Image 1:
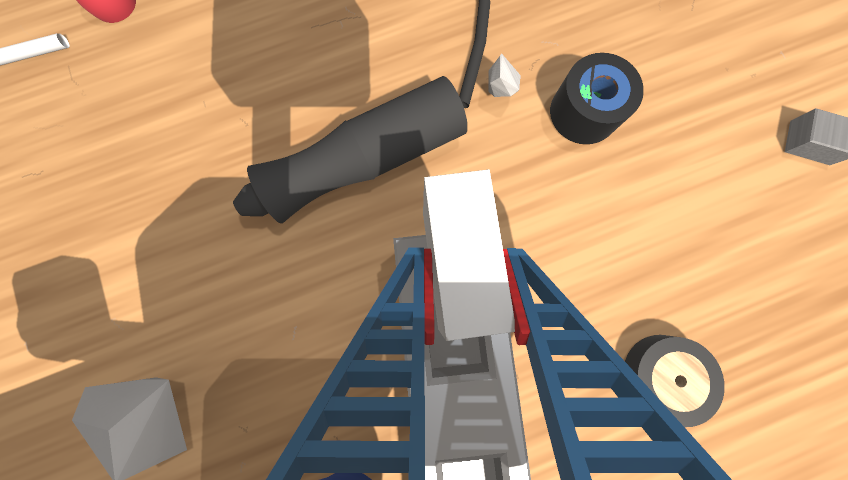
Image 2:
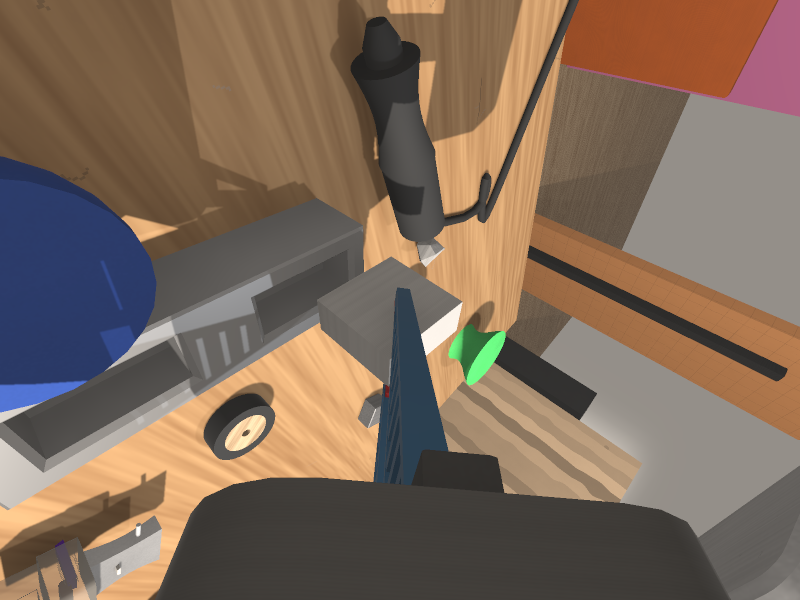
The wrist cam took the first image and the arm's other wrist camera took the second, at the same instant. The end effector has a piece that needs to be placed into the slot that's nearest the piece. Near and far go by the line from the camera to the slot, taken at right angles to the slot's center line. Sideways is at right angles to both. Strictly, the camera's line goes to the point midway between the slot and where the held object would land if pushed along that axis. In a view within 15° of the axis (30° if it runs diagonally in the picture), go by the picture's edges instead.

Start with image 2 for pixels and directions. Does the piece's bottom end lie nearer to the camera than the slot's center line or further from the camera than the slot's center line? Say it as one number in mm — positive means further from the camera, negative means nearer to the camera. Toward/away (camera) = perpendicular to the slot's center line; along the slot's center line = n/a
9

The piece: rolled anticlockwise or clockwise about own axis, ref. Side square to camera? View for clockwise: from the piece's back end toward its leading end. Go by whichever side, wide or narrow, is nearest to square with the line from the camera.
clockwise

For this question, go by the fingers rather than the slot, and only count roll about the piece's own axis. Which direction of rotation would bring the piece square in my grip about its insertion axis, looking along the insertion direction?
Clockwise

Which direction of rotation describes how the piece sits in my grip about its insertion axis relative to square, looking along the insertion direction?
Counterclockwise

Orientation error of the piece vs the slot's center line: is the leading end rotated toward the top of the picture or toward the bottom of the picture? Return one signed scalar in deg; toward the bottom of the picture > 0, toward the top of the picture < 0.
0

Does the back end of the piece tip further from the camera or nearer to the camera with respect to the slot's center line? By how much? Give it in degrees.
1° further
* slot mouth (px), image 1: (453, 313)
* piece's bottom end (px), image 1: (454, 267)
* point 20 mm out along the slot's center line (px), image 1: (458, 315)
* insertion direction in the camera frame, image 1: [0.01, 0.16, 0.99]
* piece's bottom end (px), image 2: (357, 291)
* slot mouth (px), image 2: (310, 293)
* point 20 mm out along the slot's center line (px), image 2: (343, 320)
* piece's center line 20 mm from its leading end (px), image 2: (392, 317)
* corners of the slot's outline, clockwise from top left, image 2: (257, 299), (350, 252), (352, 289), (267, 338)
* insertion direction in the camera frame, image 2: [-0.72, -0.49, 0.49]
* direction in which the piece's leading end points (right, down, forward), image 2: [-0.72, -0.50, 0.48]
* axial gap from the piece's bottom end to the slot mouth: 10 mm
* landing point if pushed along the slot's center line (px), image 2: (340, 279)
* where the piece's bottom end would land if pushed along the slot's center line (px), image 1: (452, 269)

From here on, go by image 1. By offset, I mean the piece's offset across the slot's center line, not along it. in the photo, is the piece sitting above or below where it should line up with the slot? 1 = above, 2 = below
1
